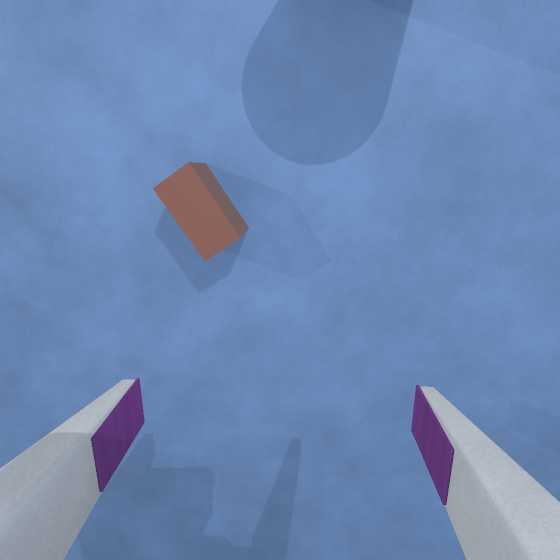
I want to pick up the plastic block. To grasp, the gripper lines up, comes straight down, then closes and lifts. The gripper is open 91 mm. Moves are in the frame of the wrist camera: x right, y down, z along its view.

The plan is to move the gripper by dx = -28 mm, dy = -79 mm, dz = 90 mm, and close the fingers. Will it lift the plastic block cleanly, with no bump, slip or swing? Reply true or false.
true

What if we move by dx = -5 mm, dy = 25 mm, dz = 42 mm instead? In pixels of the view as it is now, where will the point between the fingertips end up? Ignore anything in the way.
(264, 430)

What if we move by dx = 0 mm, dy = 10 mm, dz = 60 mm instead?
(277, 385)
